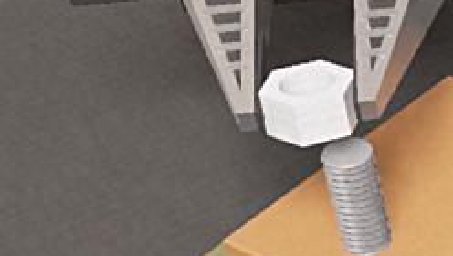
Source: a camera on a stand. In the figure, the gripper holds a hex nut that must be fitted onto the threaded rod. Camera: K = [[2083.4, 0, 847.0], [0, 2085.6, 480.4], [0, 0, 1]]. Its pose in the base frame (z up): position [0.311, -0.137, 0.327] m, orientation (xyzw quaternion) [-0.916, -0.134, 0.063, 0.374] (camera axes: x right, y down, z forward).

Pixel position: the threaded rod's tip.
(346, 151)
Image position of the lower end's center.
(315, 123)
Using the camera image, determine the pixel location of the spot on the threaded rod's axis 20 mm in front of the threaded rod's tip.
(330, 78)
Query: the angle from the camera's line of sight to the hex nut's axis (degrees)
63
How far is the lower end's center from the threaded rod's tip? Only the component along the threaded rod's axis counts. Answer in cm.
0.70 cm
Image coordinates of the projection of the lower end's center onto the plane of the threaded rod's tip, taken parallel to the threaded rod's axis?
(321, 148)
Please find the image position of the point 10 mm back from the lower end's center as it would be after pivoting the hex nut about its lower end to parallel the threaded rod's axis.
(307, 87)
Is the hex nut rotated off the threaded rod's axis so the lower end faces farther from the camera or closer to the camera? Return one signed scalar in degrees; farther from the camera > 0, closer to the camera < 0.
-8
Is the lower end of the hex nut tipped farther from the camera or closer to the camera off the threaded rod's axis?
Closer
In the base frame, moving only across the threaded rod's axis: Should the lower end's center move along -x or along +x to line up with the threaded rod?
+x
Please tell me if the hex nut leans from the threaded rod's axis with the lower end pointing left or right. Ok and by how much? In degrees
1 degree left
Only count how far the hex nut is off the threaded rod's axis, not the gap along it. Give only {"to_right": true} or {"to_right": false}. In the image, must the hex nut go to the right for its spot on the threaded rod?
{"to_right": true}
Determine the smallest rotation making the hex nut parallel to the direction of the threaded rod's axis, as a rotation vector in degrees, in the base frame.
[7, 3, 0]
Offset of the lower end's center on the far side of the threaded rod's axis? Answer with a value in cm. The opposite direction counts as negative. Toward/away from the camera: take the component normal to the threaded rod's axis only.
0.30
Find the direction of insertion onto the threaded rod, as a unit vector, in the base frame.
[0.00, 0.00, -1.00]
